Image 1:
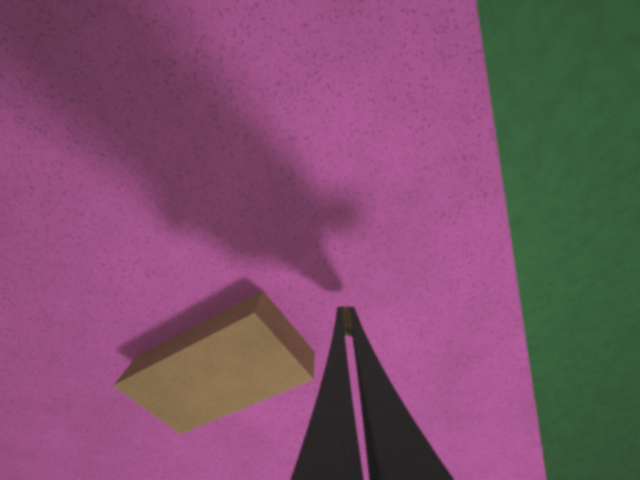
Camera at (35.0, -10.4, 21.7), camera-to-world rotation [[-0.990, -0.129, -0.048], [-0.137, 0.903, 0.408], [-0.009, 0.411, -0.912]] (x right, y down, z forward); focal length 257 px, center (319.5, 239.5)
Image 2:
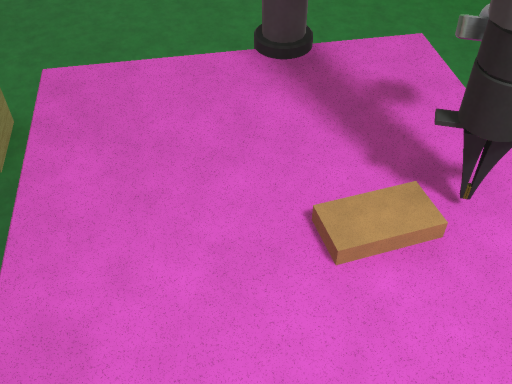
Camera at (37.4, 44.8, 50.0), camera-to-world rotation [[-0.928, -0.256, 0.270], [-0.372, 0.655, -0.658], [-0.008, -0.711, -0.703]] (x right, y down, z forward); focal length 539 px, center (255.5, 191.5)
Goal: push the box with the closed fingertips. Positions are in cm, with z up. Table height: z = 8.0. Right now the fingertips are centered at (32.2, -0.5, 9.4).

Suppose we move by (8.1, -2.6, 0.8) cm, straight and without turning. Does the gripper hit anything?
No.
